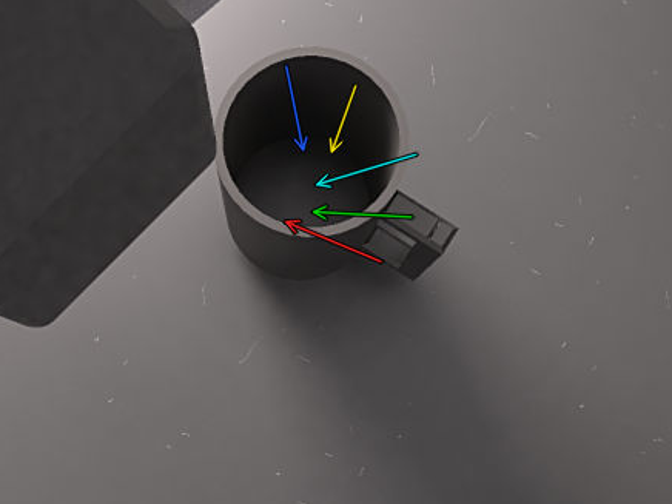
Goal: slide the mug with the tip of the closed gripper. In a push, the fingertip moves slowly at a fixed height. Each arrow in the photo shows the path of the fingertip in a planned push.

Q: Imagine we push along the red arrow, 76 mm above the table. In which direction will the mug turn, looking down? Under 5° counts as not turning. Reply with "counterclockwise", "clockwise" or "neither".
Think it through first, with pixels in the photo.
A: The push goes from [381, 261] to [286, 222].
In the photo, it goes mostly left.
The center of mass is at [316, 189]. Projected to the push's height, it's at [321, 167].
The push's line passes below the center of mass.
Pushing left, below the center of mass, turns it clockwise.
Answer: clockwise
